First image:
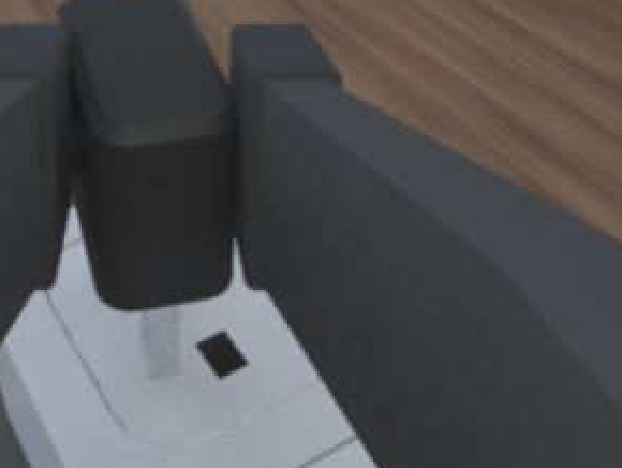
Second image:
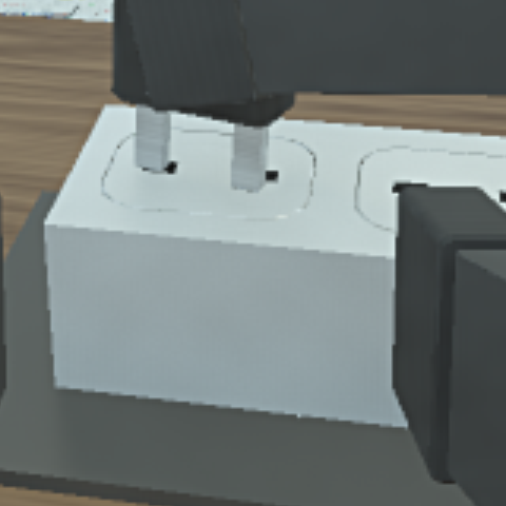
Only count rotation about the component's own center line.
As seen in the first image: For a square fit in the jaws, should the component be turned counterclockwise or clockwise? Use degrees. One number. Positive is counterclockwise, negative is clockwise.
-13
